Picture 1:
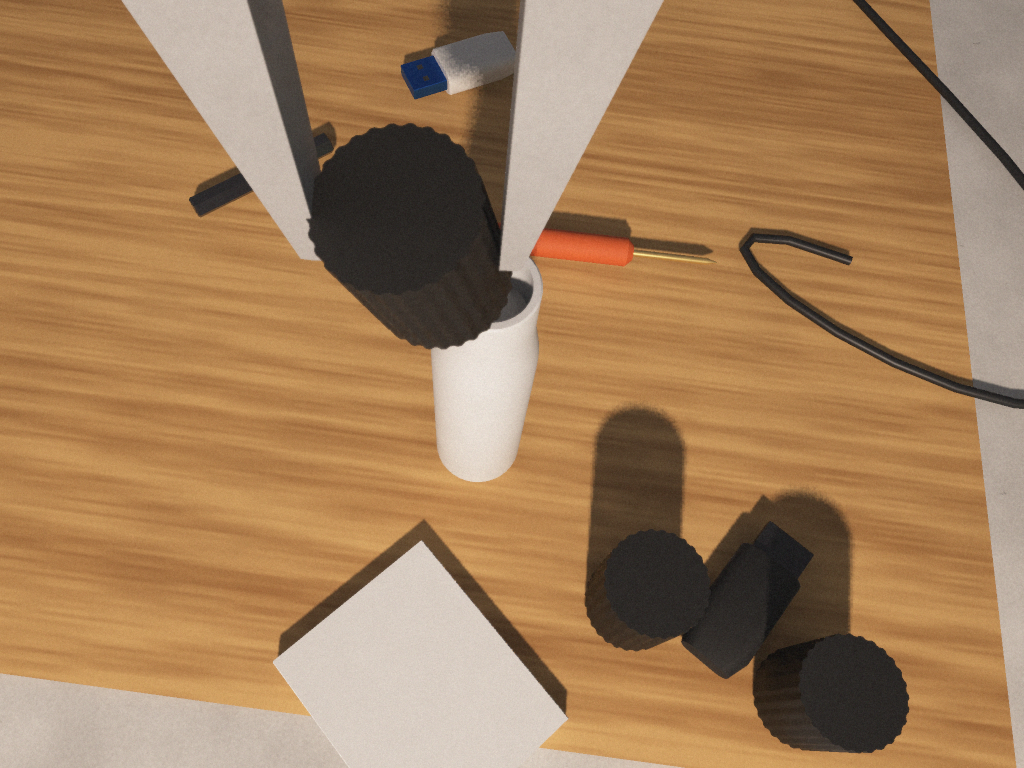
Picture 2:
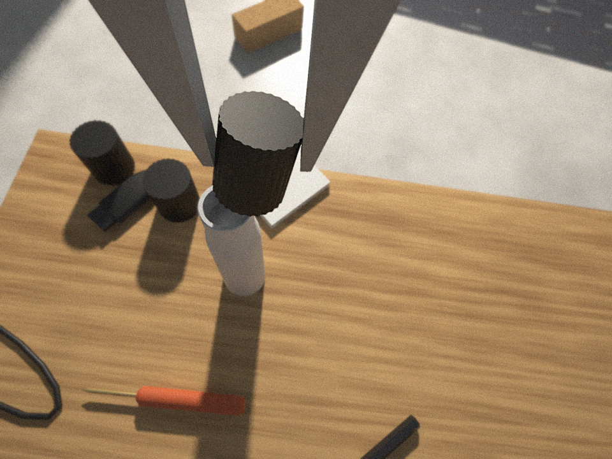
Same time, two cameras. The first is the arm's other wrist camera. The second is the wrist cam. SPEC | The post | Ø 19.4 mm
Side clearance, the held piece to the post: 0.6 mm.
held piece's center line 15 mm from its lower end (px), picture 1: (420, 247)
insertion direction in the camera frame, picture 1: [-0.06, 0.39, 0.92]
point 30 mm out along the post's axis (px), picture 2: (212, 158)
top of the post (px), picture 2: (225, 205)
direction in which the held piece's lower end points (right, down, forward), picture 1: [0.12, 0.19, 0.97]

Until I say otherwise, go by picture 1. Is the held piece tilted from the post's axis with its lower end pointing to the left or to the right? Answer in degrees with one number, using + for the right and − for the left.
11

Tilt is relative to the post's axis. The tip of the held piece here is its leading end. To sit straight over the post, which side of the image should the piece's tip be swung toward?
Left

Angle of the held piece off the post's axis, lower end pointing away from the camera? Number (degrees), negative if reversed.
12
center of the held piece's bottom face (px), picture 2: (249, 187)

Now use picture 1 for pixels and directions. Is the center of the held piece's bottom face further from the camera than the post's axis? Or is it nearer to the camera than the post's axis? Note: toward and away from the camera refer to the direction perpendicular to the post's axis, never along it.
nearer

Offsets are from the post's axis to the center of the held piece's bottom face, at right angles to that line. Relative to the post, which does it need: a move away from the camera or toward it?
away
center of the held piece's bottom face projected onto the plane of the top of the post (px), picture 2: (250, 197)
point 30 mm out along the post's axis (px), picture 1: (498, 179)
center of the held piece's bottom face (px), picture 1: (440, 279)
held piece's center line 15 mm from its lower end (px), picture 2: (255, 156)
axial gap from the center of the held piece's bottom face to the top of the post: 7.3 mm
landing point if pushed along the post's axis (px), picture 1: (441, 300)

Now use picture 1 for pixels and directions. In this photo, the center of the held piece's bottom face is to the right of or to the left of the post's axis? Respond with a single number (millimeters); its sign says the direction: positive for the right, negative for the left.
-8.7

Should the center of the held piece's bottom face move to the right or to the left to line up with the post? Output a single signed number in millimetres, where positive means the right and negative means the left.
8.7
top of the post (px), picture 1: (490, 284)
